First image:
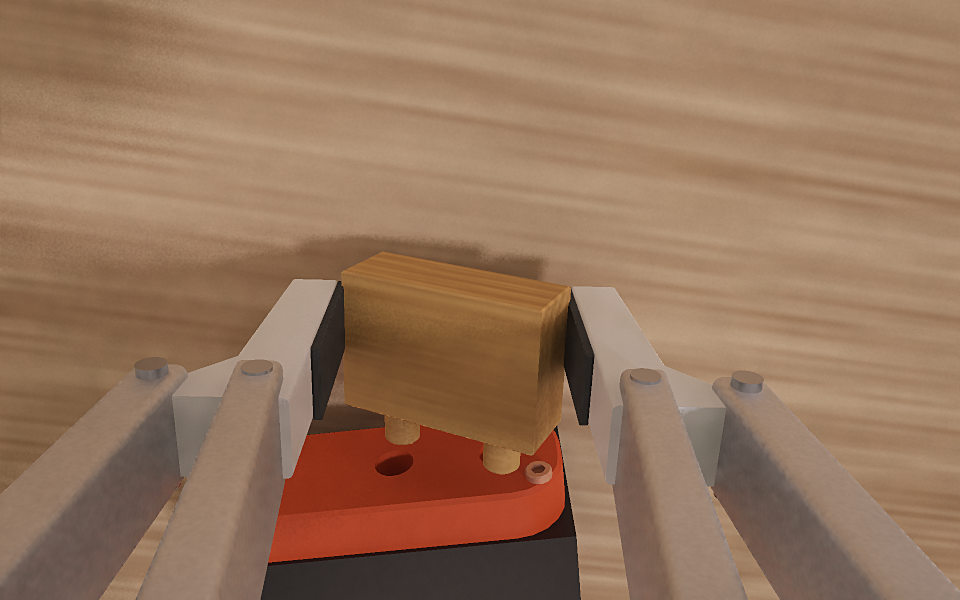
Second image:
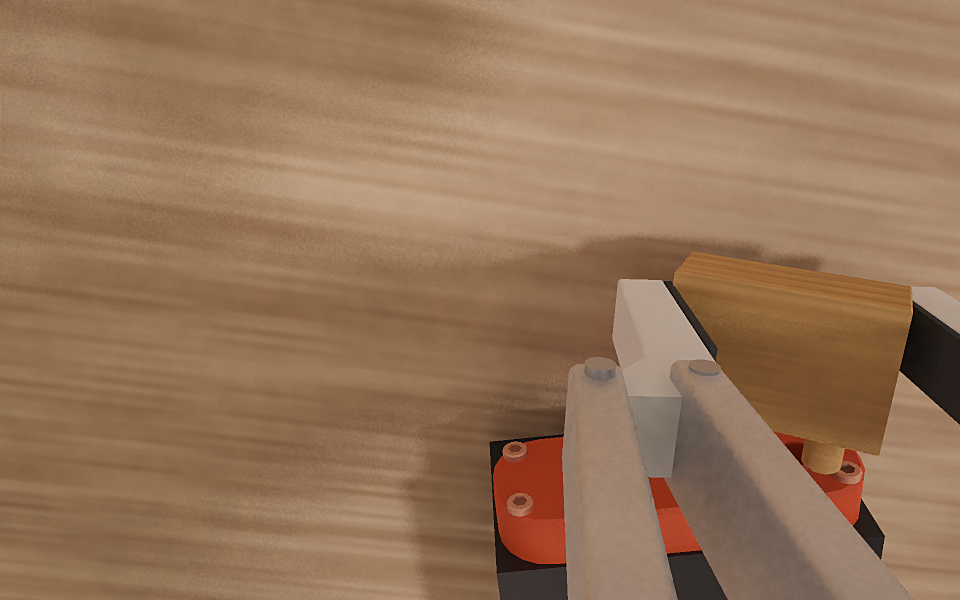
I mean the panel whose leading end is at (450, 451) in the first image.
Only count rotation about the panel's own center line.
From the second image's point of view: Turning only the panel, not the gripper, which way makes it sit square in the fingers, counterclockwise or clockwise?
counterclockwise
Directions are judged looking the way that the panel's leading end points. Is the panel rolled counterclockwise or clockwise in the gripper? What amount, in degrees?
27 degrees clockwise
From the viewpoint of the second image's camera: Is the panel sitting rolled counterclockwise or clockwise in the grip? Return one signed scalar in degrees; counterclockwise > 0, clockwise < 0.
-27
